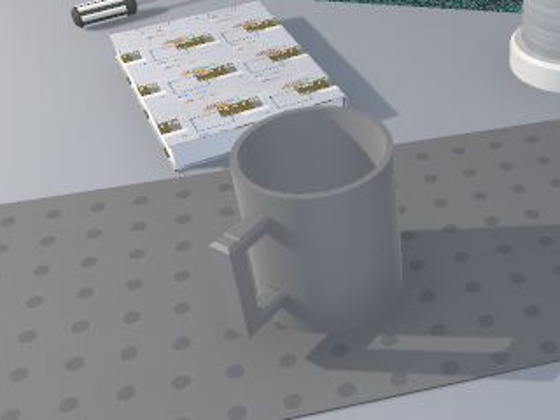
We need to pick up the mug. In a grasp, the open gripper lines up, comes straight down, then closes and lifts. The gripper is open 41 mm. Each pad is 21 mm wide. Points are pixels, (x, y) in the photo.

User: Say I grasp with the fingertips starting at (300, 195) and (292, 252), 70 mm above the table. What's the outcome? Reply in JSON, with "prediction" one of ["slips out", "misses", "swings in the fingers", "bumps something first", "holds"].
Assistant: {"prediction": "holds"}
